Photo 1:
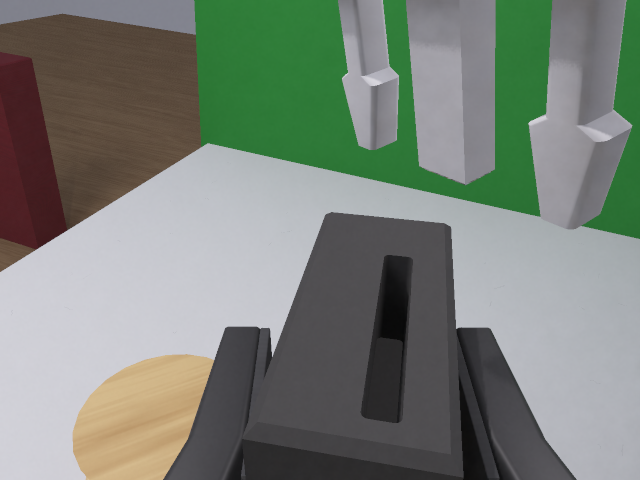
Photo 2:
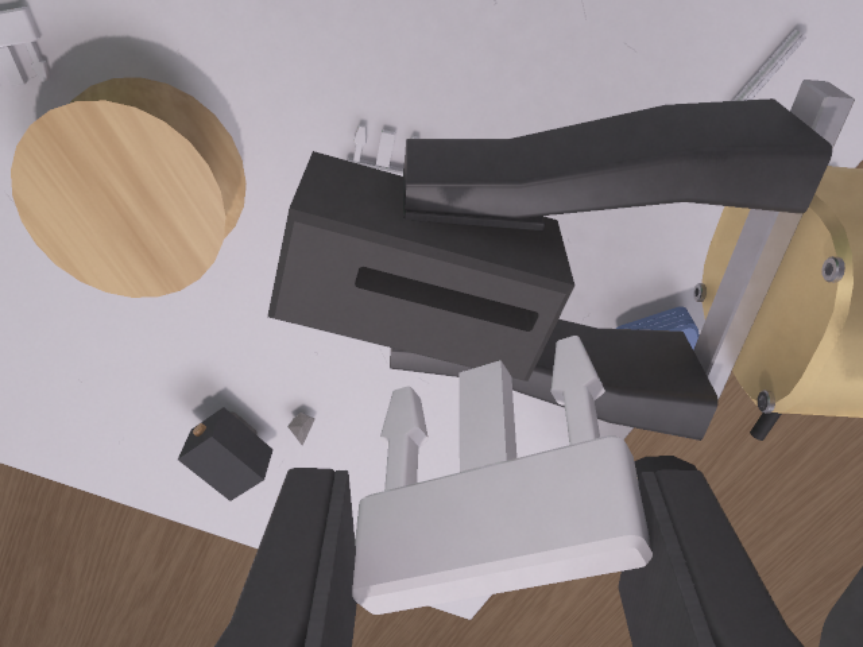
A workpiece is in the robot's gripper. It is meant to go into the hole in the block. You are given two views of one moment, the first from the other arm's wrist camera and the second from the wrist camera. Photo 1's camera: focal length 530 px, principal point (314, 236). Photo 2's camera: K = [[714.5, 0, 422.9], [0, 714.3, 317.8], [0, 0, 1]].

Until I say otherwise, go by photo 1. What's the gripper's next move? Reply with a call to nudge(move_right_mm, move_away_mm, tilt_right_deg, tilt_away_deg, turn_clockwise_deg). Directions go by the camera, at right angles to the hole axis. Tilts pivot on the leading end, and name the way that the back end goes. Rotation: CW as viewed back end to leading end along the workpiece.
nudge(-5.5, 4.5, 10, 3, 43)
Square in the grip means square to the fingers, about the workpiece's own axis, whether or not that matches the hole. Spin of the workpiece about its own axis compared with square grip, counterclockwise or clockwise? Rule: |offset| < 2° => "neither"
Counterclockwise
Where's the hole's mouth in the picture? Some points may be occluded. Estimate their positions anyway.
(391, 322)
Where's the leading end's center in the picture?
(455, 171)
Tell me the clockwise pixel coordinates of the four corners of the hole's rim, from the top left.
(384, 254), (413, 257), (402, 424), (359, 417)
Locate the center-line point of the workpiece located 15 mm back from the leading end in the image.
(450, 32)
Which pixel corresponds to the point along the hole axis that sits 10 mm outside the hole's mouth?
(397, 265)
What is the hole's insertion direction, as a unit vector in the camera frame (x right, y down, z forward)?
[-0.01, 0.86, 0.52]
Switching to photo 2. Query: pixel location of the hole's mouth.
(447, 299)
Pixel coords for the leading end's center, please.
(485, 372)
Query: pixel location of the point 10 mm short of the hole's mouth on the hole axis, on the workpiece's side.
(447, 330)
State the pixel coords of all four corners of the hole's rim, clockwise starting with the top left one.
(359, 265), (540, 312), (531, 332), (353, 286)
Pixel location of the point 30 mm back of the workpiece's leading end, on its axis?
(491, 548)
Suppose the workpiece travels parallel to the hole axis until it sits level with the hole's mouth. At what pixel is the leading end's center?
(479, 283)
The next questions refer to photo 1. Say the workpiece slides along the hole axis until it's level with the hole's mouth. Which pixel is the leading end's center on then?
(428, 349)
